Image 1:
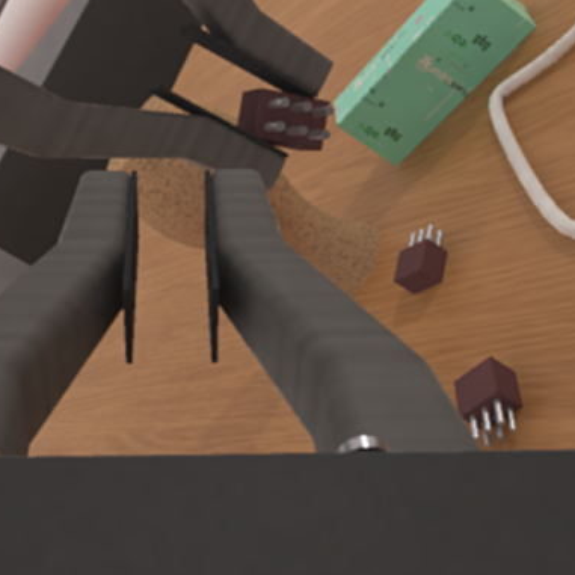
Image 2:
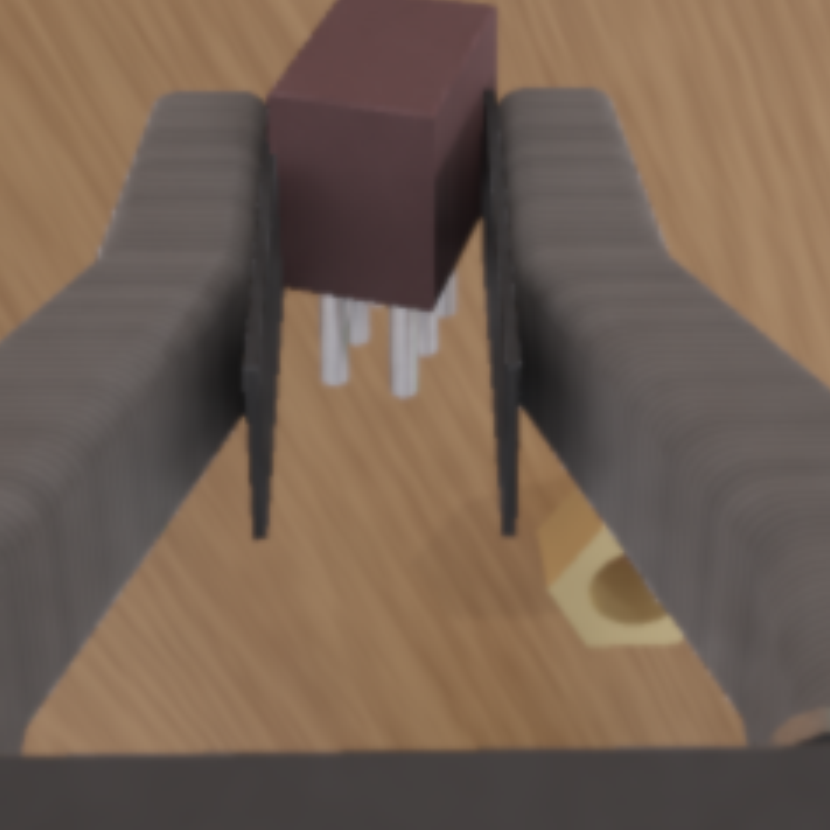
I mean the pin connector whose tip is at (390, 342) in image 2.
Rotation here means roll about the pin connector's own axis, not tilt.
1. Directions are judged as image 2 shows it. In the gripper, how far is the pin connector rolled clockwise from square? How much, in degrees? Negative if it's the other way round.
17
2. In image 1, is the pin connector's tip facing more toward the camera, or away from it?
toward
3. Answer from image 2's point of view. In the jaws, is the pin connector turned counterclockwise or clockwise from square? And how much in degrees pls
clockwise, 17°
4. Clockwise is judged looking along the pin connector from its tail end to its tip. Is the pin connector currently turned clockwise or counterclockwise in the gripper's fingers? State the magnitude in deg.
clockwise, 17°
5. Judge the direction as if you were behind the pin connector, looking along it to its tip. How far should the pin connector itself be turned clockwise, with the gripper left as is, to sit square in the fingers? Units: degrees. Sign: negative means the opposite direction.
-17
